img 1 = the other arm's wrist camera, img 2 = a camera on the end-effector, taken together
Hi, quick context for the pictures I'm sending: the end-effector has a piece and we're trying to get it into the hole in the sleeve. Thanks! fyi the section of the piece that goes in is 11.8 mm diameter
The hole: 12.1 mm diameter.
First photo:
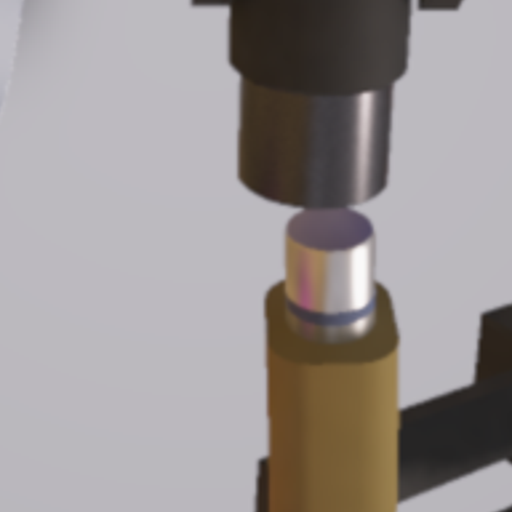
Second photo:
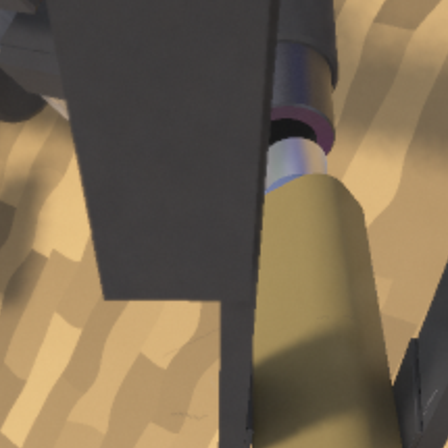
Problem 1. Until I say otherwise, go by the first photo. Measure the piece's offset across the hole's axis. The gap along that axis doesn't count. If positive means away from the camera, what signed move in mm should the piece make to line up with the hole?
-3 mm
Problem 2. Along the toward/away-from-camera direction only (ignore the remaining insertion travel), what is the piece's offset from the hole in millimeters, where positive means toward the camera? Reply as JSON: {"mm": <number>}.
{"mm": -3}
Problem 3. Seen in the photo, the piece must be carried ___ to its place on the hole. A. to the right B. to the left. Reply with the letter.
B
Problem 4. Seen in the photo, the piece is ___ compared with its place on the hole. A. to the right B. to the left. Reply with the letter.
A
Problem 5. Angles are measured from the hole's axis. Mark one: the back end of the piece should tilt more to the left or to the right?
left
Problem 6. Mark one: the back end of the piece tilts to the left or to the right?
right
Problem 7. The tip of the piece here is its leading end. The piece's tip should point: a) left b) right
b
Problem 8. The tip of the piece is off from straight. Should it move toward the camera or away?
away
